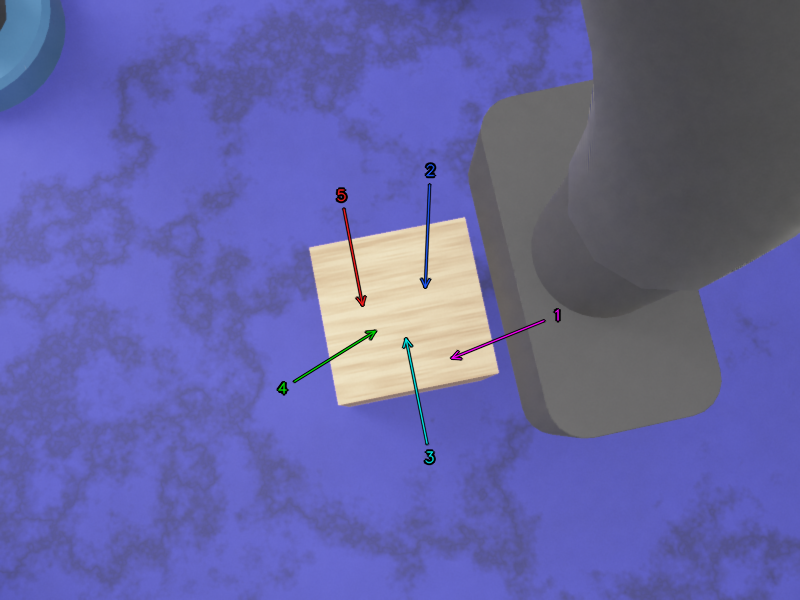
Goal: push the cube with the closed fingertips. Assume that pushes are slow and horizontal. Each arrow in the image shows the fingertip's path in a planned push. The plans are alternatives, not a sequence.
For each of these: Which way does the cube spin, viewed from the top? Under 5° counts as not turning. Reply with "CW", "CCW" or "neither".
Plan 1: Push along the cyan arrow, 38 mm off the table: neither
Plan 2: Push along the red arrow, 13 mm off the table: CCW
